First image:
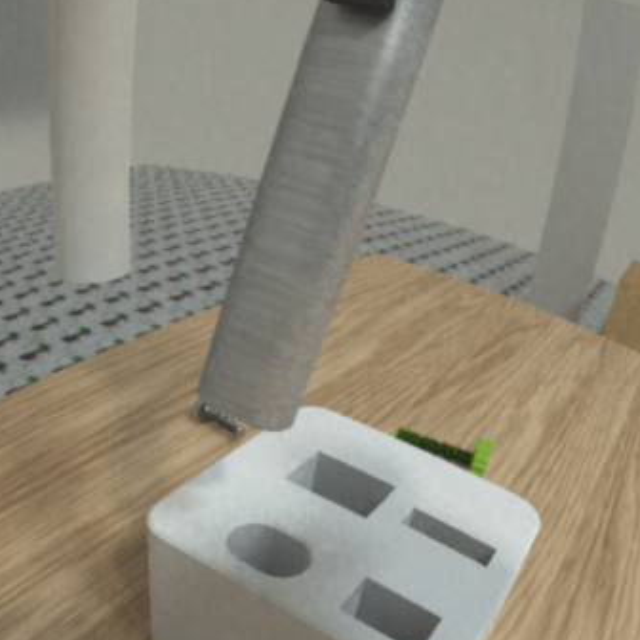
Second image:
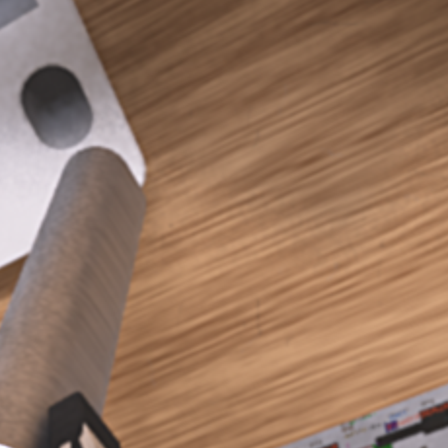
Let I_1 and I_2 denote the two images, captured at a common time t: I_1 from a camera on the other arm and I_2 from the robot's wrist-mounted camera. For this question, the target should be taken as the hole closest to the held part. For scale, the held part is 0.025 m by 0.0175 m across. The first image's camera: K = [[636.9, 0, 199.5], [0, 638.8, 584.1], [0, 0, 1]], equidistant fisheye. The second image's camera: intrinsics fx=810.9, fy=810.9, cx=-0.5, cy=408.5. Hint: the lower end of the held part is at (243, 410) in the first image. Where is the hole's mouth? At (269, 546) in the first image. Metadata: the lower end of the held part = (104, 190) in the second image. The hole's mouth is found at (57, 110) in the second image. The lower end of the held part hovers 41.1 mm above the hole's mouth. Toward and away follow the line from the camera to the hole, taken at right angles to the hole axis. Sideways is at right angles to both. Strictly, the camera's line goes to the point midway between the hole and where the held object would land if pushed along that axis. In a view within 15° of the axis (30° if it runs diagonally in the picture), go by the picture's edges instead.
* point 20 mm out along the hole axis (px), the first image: (276, 488)
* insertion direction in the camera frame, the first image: [-0.03, 0.71, 0.71]
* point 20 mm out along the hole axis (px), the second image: (64, 136)
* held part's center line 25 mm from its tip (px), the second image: (90, 239)
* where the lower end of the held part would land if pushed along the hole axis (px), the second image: (84, 130)
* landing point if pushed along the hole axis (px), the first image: (233, 539)
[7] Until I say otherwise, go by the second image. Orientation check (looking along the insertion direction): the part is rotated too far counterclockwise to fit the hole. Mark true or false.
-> True
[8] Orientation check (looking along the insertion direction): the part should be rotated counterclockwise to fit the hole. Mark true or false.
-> False
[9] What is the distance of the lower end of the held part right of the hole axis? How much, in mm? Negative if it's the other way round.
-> 5.7
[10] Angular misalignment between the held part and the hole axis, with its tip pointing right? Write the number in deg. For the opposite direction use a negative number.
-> 16
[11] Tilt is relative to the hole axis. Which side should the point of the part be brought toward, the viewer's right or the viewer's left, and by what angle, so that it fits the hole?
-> The viewer's left, 16°
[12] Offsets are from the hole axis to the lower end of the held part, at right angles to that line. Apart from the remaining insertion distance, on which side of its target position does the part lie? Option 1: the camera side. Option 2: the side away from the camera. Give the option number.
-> 2
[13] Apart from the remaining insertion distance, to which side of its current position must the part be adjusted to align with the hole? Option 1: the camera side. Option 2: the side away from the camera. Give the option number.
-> 1
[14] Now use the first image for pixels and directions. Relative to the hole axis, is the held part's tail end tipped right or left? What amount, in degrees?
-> 13° right
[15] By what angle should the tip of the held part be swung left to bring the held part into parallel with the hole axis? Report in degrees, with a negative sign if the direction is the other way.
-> -13
